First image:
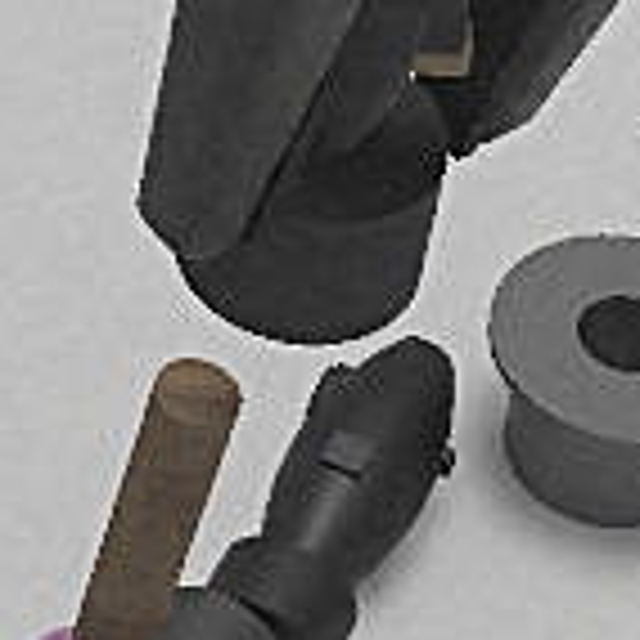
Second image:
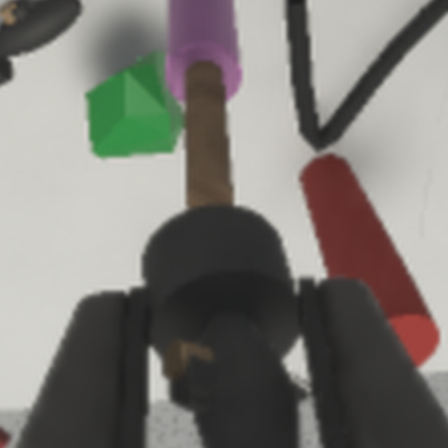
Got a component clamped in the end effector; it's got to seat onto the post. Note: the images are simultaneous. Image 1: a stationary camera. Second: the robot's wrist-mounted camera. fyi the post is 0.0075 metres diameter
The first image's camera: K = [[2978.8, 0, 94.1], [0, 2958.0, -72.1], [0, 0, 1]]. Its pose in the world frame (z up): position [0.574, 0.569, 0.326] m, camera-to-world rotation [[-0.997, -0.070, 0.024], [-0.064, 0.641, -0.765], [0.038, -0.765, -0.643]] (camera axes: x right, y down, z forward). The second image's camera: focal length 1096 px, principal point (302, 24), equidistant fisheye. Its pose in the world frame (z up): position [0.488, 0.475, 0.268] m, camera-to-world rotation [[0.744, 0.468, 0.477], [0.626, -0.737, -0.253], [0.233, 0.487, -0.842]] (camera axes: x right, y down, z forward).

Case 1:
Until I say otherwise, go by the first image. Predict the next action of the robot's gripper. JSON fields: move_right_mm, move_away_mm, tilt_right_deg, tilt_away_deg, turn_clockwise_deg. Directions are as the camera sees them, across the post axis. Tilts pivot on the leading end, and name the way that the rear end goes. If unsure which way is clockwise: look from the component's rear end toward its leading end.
{"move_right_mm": -3.8, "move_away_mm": 2.9, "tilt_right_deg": 6, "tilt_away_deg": 3, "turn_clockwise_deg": 0}
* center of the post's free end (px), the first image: (198, 392)
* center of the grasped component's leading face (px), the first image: (297, 254)
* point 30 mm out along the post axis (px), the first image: (286, 136)
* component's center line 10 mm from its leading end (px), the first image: (314, 163)
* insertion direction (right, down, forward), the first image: [-0.20, 0.75, 0.63]
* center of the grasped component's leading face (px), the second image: (212, 259)
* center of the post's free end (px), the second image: (209, 200)
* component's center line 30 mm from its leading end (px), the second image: (249, 425)
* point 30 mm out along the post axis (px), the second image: (216, 327)
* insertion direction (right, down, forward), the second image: [-0.10, -0.41, 0.90]
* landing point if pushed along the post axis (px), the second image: (208, 174)
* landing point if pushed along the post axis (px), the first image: (233, 432)

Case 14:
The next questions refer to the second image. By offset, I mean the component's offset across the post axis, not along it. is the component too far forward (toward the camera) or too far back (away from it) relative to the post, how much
too far forward, 4.8 mm

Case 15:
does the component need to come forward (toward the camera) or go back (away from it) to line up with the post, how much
back, 4.8 mm
